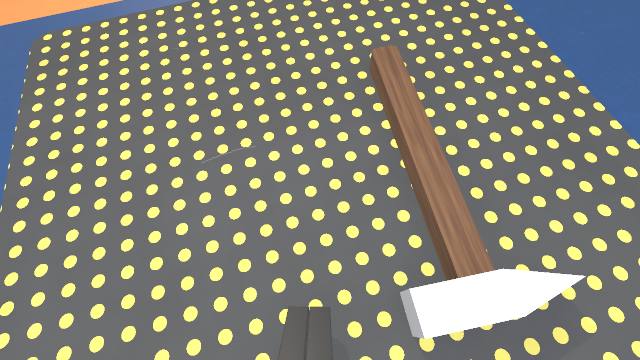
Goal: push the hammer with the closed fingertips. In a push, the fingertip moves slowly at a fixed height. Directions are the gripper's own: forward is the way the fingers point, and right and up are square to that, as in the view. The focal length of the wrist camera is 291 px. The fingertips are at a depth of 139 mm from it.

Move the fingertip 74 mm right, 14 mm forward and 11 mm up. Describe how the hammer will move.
It slides along with almost no turn.
